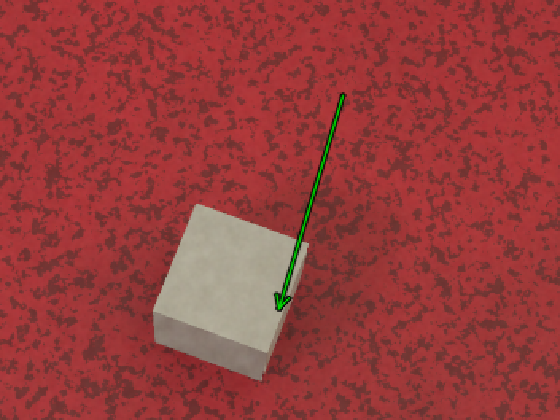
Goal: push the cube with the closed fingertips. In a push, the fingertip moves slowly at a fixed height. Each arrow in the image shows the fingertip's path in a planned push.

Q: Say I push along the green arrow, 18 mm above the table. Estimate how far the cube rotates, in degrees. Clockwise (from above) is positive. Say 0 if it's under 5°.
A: 52

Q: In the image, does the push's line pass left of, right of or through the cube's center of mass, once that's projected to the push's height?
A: Right of it

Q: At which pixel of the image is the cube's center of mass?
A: (229, 294)

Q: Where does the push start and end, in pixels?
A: From (343, 95) to (279, 308)
